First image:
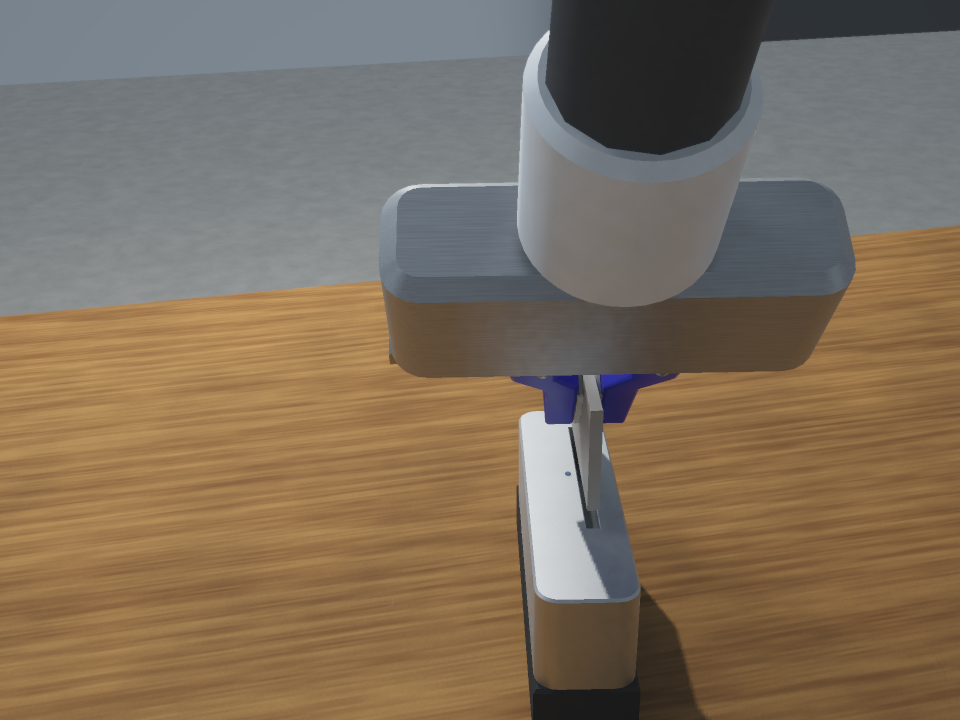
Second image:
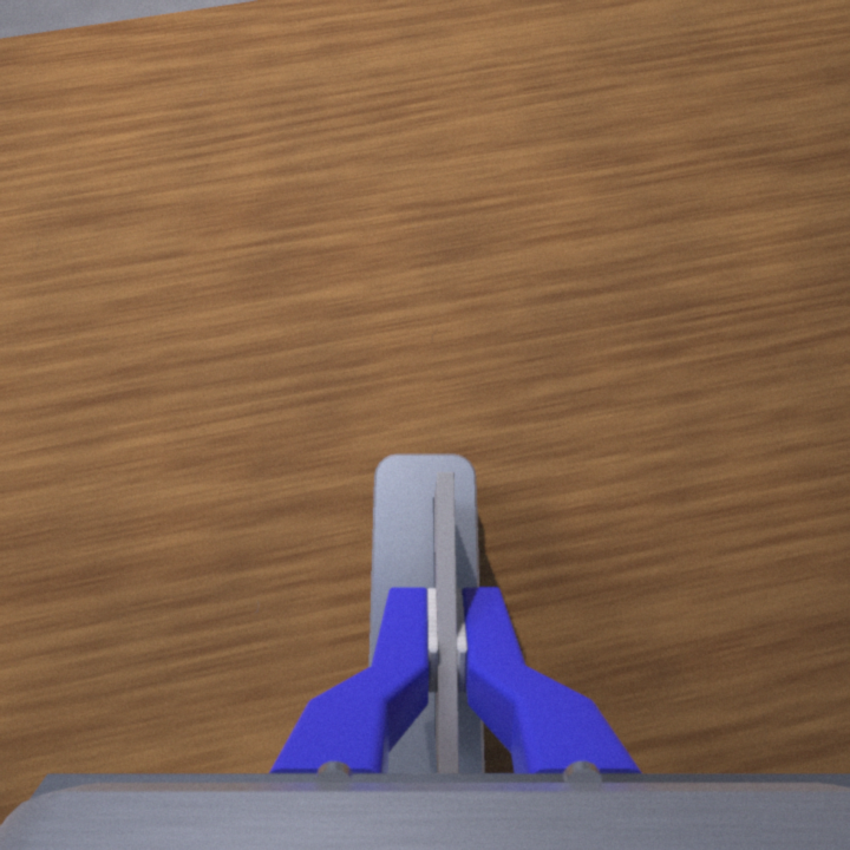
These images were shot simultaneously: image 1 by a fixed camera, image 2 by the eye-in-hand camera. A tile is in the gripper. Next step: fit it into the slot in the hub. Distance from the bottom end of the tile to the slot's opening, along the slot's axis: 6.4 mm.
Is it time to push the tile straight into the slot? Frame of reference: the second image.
Yes. It's lined up and straight, so push it straight in.
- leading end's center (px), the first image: (583, 457)
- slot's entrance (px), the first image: (583, 473)
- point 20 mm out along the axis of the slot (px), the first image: (584, 422)
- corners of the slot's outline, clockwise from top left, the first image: (568, 427), (580, 427), (600, 527), (586, 527)
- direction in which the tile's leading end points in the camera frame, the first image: [0.02, 0.90, 0.44]
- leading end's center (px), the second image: (442, 612)
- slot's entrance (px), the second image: (442, 610)
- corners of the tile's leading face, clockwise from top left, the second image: (434, 495), (448, 495), (451, 744), (435, 744)
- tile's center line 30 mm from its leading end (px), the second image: (446, 620)
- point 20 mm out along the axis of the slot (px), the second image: (444, 615)
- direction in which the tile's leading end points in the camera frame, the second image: [0.00, 0.29, 0.96]
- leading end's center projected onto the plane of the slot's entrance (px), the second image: (441, 610)
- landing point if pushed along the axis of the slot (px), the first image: (582, 473)
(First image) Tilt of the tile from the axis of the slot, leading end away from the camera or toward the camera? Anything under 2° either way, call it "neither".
neither
